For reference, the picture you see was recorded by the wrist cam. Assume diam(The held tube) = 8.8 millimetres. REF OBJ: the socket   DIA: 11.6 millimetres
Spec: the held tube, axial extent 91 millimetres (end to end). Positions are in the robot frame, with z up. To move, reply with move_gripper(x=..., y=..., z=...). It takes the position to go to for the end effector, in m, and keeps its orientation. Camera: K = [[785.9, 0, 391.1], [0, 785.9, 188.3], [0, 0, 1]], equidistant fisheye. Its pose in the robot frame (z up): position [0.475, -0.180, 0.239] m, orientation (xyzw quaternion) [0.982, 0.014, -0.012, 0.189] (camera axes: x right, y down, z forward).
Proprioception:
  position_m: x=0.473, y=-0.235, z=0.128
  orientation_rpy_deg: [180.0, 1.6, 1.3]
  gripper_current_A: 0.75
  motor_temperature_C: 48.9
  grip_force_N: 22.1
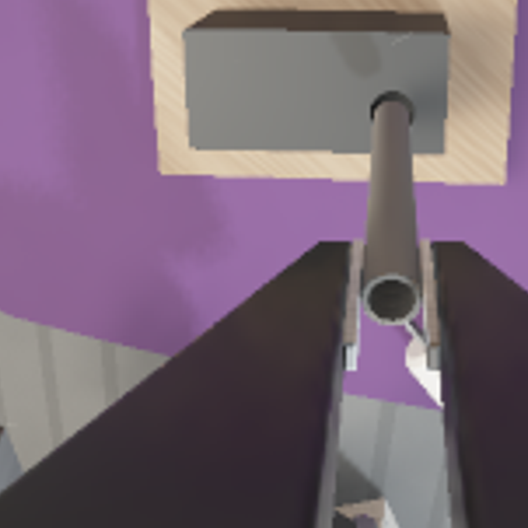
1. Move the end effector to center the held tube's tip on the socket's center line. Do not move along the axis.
move_gripper(x=0.473, y=-0.236, z=0.128)
